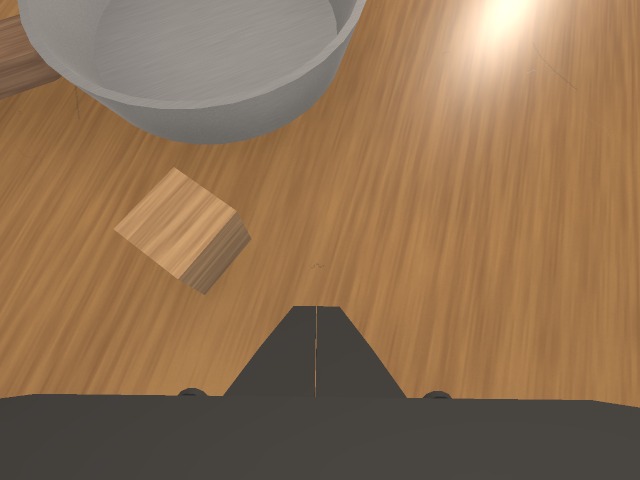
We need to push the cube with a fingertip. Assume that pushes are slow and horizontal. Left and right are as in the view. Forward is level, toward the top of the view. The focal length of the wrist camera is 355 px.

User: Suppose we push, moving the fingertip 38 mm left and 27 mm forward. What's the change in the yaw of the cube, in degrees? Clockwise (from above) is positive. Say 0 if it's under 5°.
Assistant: 0
